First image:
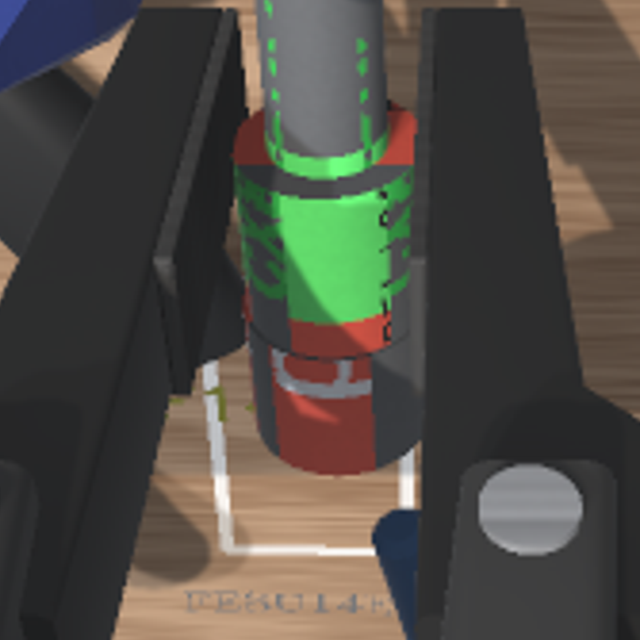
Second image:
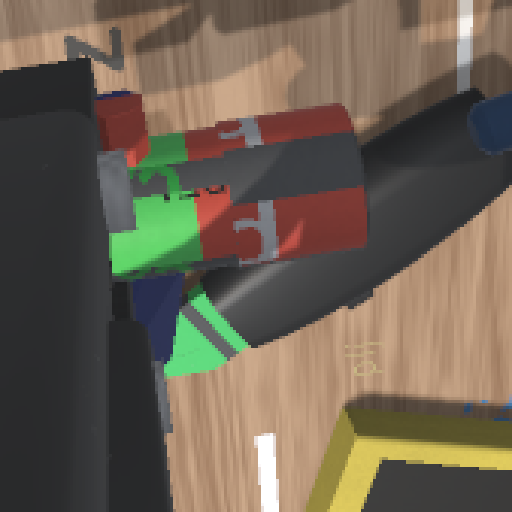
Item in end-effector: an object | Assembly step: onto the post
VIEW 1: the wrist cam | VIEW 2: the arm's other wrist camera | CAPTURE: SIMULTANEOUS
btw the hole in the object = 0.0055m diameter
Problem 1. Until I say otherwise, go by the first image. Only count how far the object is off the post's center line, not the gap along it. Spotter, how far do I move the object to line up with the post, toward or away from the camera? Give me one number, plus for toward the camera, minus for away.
+4 mm

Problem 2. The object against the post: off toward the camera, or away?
away

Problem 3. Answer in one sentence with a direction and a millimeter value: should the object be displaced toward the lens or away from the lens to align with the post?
It should be displaced 4 mm toward the lens.

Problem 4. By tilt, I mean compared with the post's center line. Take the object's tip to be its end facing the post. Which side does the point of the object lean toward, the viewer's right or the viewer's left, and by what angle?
The viewer's left, 10.7°

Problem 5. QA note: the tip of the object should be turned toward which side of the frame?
Right

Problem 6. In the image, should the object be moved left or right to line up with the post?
Right

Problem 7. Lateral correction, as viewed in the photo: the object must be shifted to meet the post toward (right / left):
Right
